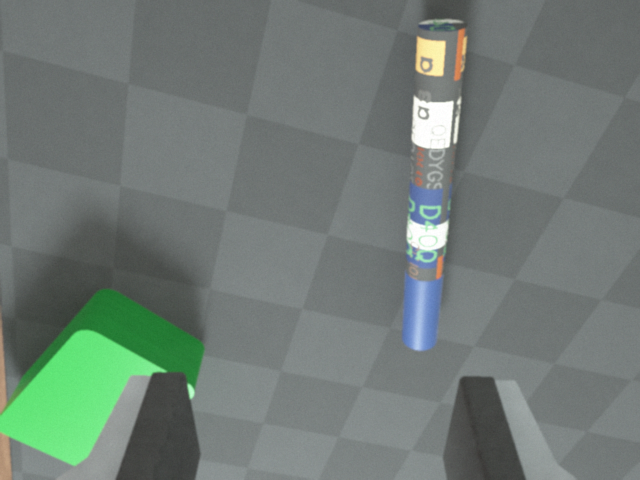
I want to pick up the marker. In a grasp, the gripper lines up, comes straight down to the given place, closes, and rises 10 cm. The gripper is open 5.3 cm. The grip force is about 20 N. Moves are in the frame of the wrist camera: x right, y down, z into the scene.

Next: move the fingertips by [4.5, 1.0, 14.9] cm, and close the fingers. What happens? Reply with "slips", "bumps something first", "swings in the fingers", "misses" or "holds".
holds

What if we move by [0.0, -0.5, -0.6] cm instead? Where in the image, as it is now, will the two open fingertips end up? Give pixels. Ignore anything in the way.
[187, 400] and [457, 404]

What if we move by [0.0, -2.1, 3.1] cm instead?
[220, 298] and [422, 300]

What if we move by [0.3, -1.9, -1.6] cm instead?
[189, 335] and [485, 339]

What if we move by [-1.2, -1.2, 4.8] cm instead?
[191, 322] and [372, 325]

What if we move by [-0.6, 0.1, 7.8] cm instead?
[227, 347] and [379, 349]

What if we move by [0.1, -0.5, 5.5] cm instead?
[238, 341] and [411, 343]

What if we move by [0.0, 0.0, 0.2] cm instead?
[196, 412] and [447, 415]

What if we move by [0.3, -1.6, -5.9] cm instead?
[90, 443] and [610, 451]
